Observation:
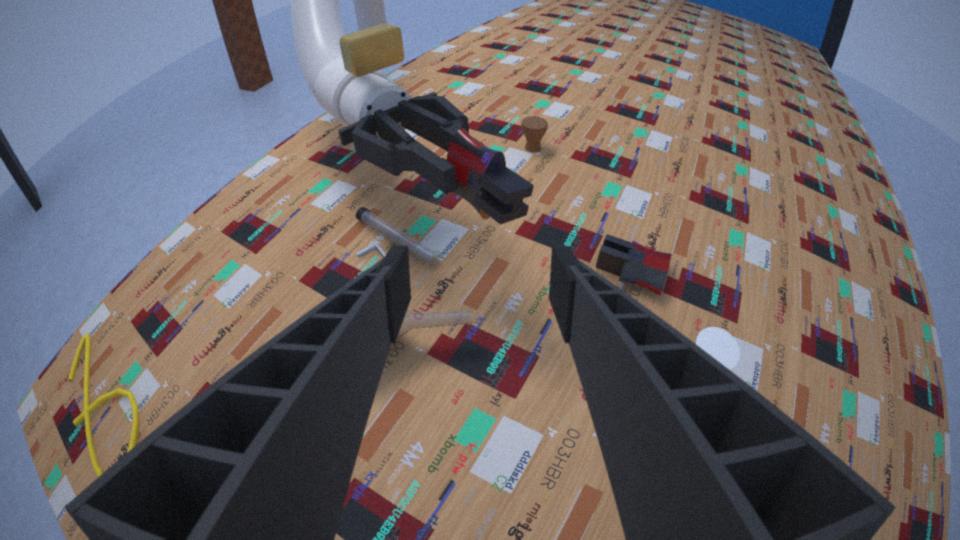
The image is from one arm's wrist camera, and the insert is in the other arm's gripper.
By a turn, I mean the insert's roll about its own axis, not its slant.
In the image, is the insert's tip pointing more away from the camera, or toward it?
toward
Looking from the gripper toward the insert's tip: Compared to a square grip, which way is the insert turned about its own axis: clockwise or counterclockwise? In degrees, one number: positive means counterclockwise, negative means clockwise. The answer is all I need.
13
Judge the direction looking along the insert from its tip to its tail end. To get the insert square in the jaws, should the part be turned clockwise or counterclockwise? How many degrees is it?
counterclockwise, 13°
